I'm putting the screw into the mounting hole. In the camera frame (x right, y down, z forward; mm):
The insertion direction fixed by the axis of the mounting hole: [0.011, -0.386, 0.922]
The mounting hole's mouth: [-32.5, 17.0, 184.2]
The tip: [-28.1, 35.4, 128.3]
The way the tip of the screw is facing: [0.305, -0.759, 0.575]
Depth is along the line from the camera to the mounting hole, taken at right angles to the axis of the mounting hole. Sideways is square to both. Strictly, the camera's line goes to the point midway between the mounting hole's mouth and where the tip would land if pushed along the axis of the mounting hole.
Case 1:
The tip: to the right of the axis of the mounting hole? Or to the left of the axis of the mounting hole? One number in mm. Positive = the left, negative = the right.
-3
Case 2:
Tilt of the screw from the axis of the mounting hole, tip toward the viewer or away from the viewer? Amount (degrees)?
34° toward
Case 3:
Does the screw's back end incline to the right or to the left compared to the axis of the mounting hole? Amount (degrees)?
6° left
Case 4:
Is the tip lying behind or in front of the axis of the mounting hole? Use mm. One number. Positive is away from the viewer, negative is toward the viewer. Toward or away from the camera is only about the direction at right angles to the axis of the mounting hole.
-6
